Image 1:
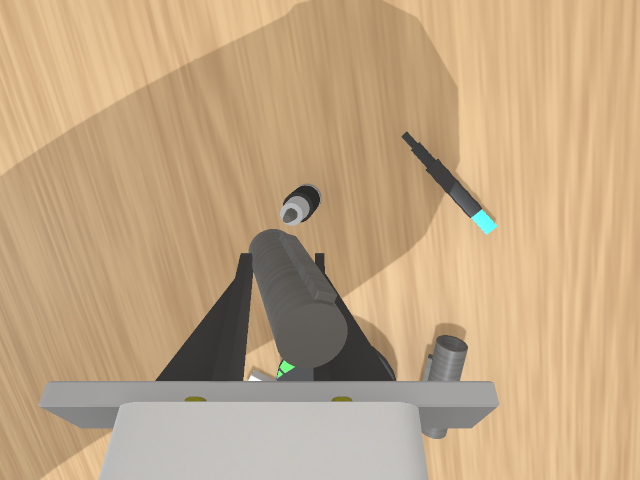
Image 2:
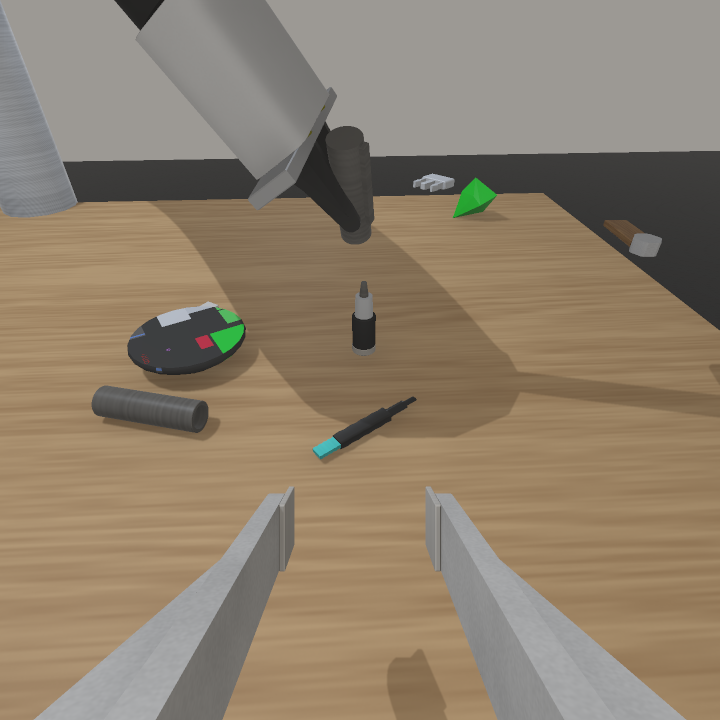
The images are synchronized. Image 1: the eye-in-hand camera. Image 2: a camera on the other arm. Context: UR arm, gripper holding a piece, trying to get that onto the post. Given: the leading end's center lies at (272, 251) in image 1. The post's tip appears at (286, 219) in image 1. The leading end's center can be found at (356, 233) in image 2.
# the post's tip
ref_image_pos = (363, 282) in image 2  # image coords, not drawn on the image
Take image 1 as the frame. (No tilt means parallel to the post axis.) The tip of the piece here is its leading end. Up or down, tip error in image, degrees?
Up 2°
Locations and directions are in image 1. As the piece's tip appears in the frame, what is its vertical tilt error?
Tip tilted up
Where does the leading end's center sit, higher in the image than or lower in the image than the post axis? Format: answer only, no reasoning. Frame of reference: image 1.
lower
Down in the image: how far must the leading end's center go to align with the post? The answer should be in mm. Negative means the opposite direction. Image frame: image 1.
-4.2
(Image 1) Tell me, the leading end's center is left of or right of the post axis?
right
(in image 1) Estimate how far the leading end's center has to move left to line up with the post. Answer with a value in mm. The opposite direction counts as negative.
1.9
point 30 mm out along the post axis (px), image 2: (364, 233)
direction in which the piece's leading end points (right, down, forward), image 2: [0.08, 0.48, 0.87]
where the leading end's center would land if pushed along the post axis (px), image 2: (356, 283)
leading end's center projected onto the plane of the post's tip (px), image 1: (291, 228)
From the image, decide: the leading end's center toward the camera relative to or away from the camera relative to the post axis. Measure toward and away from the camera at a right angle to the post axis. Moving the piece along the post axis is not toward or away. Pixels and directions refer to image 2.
toward
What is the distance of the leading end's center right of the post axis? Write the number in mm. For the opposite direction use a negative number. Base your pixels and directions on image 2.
-4.4
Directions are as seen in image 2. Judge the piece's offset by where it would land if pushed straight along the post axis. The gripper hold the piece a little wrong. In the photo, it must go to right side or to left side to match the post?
Right side
